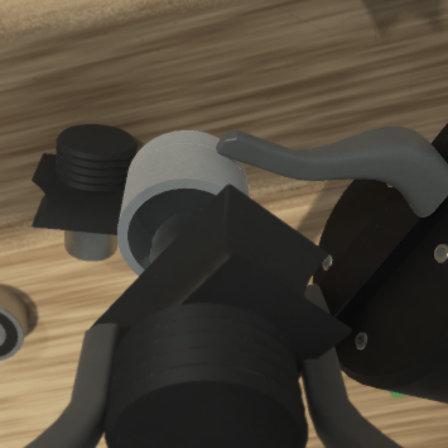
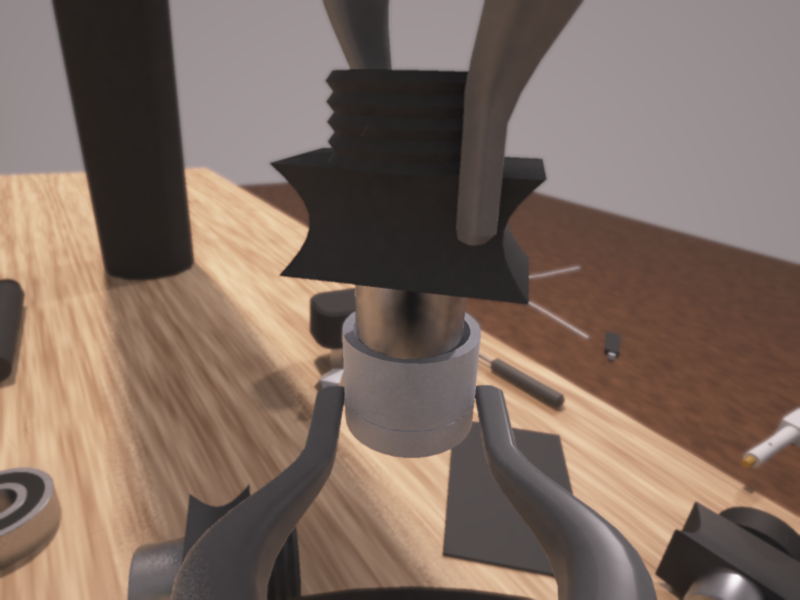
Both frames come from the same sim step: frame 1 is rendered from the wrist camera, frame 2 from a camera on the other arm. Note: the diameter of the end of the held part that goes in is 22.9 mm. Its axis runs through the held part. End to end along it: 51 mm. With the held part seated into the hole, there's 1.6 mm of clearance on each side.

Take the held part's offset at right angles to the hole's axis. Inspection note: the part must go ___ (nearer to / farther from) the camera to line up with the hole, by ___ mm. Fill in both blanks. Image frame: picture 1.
Nearer to, 2.3 mm
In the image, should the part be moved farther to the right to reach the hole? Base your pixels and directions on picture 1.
No
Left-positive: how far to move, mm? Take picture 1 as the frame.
3.5 mm
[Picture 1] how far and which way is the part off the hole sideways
3.5 mm right
